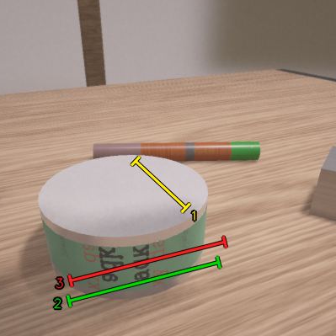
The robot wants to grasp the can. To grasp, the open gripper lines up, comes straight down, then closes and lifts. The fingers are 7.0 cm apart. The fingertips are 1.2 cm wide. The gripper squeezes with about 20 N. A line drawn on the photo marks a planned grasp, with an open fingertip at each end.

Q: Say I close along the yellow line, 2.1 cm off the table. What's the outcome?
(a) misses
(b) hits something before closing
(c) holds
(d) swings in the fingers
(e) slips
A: b
